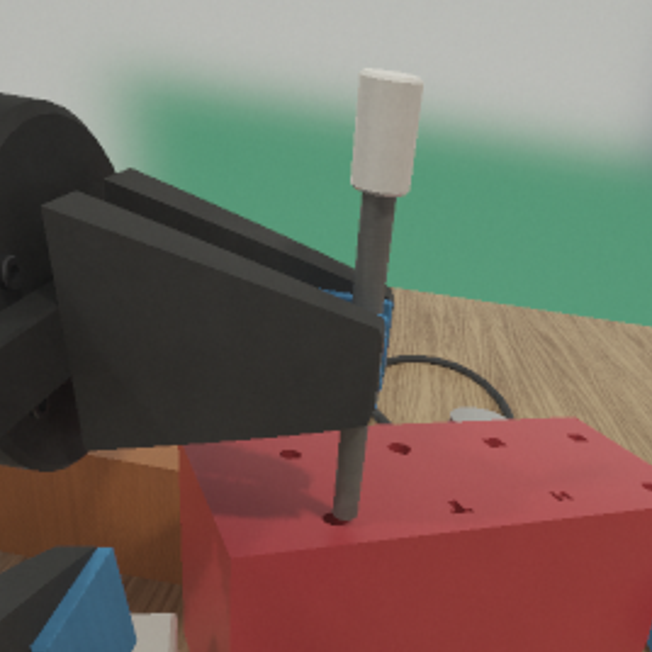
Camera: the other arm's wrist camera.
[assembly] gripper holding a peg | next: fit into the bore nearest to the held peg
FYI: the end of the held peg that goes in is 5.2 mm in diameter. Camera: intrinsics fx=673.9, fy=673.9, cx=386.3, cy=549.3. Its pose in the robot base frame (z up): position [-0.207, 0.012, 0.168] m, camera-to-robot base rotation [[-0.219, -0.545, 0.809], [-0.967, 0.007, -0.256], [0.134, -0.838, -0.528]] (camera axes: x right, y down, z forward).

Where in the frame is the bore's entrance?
[335, 519]
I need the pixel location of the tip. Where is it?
[345, 512]
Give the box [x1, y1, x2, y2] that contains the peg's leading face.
[332, 505, 357, 520]
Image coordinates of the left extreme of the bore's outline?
[322, 517]
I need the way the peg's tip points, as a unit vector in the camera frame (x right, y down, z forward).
[-0.12, 0.77, 0.63]
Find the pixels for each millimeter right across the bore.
4.9
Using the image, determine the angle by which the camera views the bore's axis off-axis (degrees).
60
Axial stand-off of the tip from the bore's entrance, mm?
2 mm
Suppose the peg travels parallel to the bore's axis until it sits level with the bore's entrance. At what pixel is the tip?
[343, 523]
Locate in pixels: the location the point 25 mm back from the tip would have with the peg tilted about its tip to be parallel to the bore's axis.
[359, 394]
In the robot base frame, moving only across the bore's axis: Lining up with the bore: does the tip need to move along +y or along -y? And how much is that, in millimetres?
1 mm +y
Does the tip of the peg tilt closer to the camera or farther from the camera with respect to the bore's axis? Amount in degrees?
7° farther
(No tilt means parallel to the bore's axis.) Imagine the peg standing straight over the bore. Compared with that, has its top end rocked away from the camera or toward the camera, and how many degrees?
Toward the camera, 7 degrees.
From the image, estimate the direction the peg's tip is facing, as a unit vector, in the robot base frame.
[0.12, -0.03, -0.99]
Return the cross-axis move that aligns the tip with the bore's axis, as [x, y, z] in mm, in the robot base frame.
[1.7, 1.5, 0.0]
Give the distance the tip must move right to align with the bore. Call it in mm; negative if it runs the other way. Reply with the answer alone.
-2
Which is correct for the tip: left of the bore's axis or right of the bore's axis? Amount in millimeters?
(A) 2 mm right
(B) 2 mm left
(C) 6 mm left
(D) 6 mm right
A
